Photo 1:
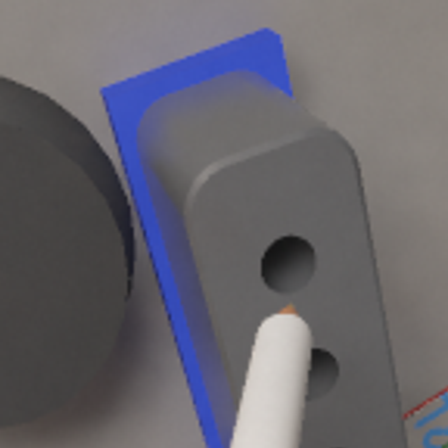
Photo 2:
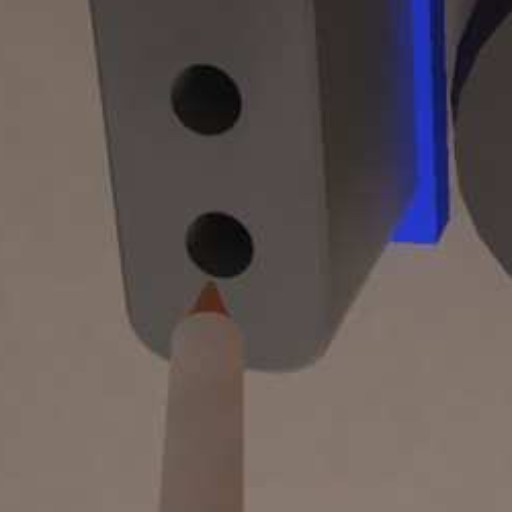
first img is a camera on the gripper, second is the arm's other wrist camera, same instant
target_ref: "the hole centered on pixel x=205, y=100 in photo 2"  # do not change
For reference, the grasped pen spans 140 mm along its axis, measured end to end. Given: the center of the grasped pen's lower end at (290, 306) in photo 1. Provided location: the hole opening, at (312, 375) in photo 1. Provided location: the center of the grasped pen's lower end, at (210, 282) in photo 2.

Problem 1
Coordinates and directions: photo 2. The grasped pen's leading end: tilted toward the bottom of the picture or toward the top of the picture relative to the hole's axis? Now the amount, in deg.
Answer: 3.3 deg up

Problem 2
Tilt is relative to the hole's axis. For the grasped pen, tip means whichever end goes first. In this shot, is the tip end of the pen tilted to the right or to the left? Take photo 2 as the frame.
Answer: It's tilted to the left.

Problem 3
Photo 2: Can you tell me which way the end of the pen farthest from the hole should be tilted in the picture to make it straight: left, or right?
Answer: Left

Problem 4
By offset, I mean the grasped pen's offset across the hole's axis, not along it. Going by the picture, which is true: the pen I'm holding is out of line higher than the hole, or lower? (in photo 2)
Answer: lower

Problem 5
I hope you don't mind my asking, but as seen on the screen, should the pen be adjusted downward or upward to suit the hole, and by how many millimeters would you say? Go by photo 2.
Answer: Upward, 18 mm

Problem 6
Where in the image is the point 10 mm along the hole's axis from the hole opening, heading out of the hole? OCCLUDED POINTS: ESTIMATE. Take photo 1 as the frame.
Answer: (329, 398)

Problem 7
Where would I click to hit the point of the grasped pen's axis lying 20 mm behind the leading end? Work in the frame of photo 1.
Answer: (281, 357)

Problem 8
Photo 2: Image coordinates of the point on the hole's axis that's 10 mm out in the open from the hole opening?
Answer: (177, 127)

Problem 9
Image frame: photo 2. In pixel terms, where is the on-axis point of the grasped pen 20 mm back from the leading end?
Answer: (206, 370)

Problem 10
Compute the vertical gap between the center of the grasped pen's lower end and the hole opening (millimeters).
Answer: 13

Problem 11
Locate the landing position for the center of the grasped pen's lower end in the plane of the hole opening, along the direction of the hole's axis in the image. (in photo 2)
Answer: (244, 238)

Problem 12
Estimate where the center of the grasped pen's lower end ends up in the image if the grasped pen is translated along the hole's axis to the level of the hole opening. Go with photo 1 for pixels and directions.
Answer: (269, 279)
